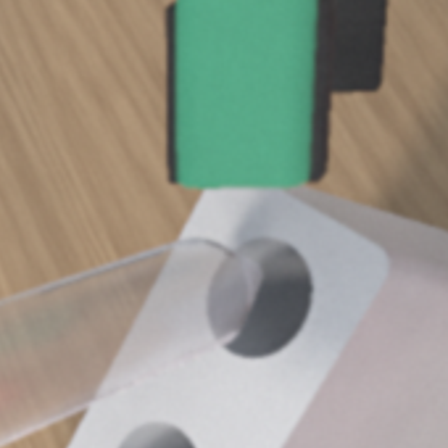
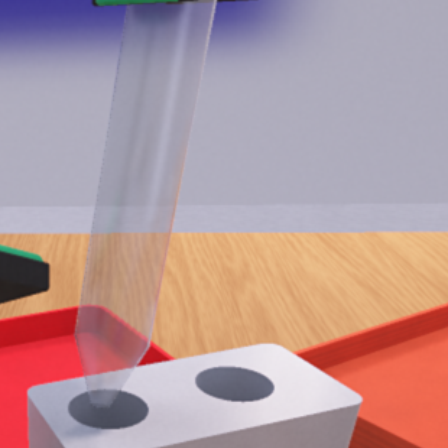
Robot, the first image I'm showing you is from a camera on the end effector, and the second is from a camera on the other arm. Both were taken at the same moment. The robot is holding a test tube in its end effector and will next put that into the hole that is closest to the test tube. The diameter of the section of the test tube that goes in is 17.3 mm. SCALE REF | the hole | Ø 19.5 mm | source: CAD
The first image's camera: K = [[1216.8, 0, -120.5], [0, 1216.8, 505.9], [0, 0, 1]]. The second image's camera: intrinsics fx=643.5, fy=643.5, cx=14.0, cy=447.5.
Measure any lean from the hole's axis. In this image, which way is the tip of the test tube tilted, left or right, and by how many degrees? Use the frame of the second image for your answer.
Left, 7 degrees
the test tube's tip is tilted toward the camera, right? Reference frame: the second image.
yes
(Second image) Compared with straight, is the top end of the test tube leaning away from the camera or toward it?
Away
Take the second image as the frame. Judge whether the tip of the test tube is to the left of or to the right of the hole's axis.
Left
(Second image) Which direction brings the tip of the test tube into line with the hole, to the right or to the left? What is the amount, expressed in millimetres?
Right, 1.9 mm
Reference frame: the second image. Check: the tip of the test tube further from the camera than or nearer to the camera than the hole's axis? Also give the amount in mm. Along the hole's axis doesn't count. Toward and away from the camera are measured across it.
Nearer, 3.1 mm
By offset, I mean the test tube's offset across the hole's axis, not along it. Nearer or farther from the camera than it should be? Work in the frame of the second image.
nearer
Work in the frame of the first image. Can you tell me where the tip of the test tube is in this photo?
(250, 274)
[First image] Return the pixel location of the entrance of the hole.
(257, 298)
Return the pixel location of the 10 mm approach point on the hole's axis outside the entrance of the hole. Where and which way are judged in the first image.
(221, 291)
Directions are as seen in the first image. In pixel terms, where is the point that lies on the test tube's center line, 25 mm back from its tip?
(163, 308)
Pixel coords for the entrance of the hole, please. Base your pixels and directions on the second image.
(108, 408)
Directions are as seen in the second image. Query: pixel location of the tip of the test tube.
(100, 405)
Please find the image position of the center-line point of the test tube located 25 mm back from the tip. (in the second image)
(119, 298)
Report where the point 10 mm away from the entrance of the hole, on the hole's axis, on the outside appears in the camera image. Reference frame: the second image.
(109, 371)
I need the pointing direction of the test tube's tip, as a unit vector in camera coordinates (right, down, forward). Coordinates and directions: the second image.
[-0.13, 0.95, 0.30]
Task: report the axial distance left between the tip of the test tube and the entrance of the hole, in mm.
2.4 mm
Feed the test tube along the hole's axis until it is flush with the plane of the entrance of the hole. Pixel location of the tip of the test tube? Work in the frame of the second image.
(99, 414)
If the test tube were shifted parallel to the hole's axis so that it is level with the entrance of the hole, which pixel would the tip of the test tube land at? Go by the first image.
(258, 275)
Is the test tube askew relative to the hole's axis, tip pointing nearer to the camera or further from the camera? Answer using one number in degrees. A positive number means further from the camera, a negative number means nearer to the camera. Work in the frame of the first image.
8
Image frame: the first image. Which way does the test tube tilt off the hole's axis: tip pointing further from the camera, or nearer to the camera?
Further
